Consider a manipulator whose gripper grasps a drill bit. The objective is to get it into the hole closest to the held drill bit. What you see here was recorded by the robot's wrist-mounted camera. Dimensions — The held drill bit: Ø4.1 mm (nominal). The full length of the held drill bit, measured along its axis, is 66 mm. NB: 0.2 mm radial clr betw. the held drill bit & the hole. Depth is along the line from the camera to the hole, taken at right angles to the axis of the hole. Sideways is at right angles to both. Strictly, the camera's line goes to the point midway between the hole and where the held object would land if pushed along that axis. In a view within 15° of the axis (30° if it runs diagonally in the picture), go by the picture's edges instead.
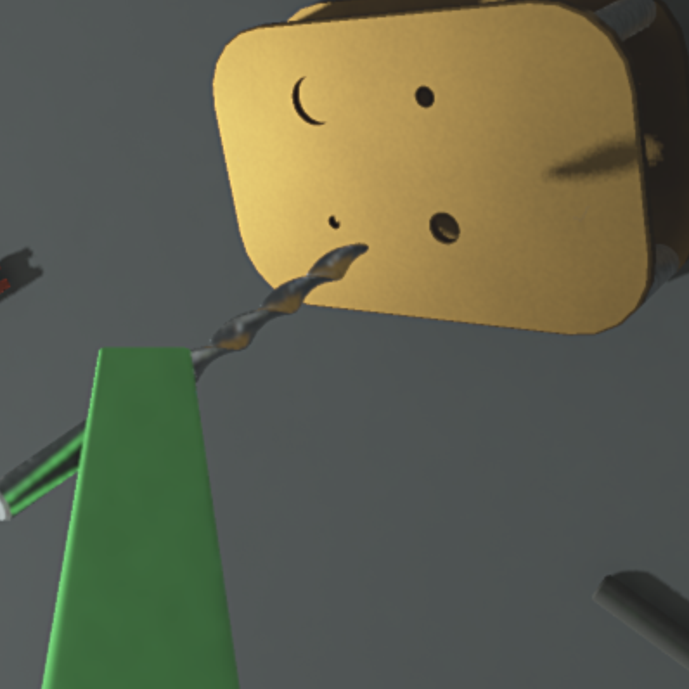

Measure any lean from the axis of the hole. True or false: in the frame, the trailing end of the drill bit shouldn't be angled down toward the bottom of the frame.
True
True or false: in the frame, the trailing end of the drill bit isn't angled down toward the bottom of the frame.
False
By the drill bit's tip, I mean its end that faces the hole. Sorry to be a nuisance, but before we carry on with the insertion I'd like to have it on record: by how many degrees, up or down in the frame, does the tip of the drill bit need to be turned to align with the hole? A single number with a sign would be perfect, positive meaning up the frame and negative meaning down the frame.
-2°
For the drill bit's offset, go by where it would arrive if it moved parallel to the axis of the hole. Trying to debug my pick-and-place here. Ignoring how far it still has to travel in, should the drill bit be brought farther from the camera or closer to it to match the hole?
Closer
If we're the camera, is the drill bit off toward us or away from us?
away from us
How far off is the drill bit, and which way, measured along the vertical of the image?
4.2 mm toward the top
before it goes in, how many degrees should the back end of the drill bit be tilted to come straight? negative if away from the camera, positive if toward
+3°
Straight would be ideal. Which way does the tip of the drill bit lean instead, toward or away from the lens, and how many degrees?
Toward the lens, 3°
